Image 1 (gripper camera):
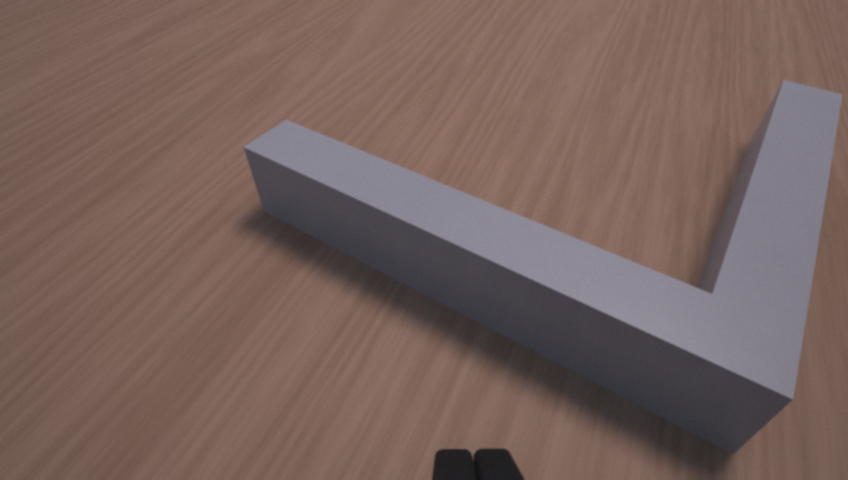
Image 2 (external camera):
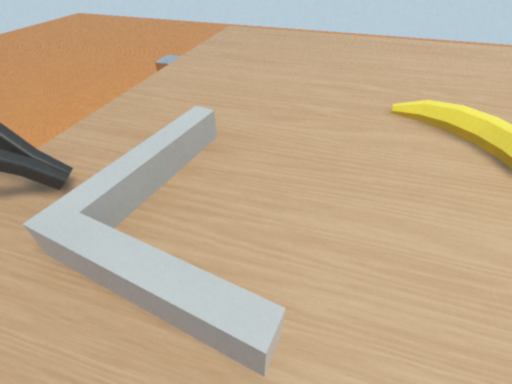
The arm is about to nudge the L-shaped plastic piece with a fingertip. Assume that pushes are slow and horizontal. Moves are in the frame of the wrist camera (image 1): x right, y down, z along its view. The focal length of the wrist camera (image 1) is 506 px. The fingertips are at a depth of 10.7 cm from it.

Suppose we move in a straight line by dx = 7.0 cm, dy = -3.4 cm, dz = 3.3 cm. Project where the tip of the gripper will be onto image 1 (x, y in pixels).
(714, 296)

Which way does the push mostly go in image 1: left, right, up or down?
right

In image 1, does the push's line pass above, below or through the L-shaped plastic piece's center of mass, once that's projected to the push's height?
Below it

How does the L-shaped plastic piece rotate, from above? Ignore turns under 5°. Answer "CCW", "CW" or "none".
CCW

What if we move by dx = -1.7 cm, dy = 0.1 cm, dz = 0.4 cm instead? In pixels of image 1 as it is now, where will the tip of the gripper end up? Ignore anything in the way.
(395, 470)
